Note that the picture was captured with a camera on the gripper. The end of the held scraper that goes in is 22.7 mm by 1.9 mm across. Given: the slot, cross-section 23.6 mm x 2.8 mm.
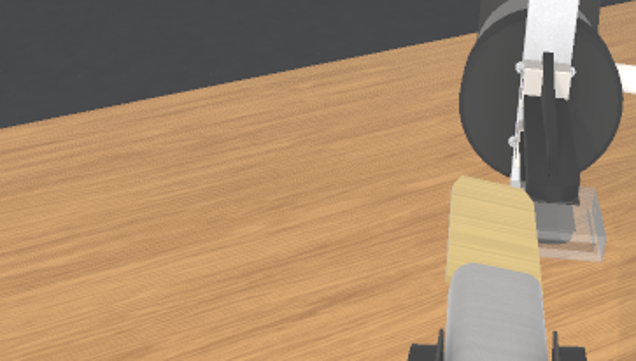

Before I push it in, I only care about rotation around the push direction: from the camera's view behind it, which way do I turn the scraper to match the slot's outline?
Counterclockwise
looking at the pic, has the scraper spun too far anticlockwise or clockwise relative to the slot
clockwise
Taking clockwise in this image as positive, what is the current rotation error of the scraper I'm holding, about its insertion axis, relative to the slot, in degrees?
+9.1°
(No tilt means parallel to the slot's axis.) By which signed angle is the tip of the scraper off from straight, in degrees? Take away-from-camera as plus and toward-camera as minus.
-6.2°
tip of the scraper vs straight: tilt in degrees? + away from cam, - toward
-6.2°
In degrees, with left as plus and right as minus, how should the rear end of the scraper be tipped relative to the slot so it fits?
+1.5°
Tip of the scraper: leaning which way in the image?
Left
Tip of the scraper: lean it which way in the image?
Right
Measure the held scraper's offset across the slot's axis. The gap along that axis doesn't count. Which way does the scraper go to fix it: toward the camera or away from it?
Away from the camera, 22.9 mm.
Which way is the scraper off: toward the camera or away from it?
Toward the camera, 22.9 mm.
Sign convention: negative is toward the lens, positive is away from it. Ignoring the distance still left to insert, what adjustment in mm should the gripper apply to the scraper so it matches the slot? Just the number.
22.9
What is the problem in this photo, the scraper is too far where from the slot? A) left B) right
A
